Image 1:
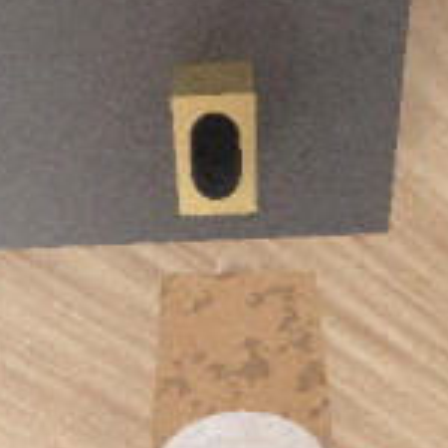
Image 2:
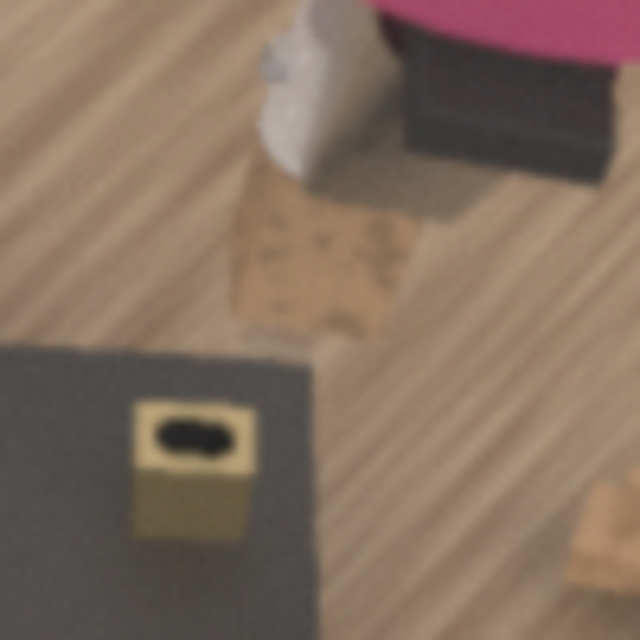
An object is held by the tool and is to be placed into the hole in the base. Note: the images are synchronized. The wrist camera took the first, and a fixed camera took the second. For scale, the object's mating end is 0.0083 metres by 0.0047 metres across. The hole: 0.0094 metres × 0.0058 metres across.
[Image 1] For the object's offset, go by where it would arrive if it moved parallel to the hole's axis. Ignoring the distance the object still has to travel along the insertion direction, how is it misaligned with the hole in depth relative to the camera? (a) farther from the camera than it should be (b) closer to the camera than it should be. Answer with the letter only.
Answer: a
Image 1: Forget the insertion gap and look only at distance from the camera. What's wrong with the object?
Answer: Too far from the camera.
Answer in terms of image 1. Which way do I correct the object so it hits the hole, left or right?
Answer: left
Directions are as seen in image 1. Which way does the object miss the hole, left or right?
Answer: right
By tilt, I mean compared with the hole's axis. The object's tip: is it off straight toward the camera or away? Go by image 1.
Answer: Toward, by 8°.
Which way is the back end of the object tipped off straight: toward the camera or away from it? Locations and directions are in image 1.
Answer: The back end is tipped away from the camera.
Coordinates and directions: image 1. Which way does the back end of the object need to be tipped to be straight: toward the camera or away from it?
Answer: The back end needs to be tipped toward the camera.
